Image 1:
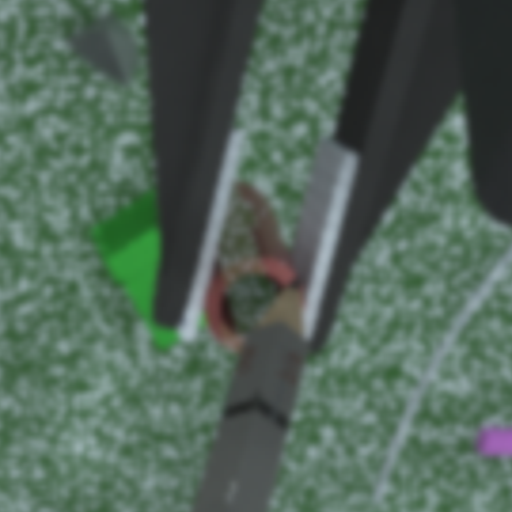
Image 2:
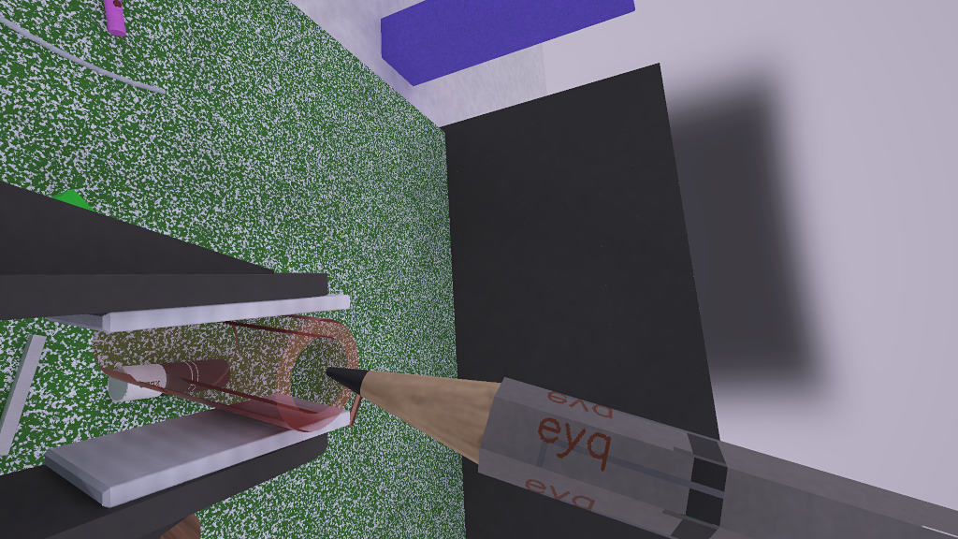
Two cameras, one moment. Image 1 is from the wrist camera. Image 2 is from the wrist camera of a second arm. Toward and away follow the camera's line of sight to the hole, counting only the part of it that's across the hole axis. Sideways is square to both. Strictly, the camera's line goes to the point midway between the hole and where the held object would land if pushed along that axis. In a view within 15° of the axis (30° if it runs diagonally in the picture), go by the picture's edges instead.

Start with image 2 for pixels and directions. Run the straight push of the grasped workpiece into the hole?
Not yet. Swing the grasped workpiece's tail end 5.7° toward the top of the picture and 17.0° to the near side, pivoting on its leading end. Move the grasped workpiece 0.6 mm toward the bottom of the picture and 8.2 mm to the far side. Then guide it straight in.
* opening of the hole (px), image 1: [254, 306]
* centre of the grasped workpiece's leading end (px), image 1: [295, 280]
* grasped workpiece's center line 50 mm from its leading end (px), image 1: [239, 480]
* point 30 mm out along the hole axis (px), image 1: [275, 378]
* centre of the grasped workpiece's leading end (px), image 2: [328, 371]
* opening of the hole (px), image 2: [321, 374]
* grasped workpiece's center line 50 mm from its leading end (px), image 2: [803, 522]
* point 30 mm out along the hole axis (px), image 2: [525, 416]
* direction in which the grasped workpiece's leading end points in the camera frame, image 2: [-0.95, -0.23, 0.22]
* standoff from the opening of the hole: 8.5 mm
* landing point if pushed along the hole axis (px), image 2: [276, 360]
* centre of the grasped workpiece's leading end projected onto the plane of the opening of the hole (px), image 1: [288, 262]
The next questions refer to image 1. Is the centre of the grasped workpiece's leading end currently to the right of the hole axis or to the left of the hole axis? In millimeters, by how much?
right, 6.8 mm
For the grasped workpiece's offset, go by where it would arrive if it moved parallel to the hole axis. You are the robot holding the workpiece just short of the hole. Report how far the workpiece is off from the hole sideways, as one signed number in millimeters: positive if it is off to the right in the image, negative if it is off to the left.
+6.8 mm
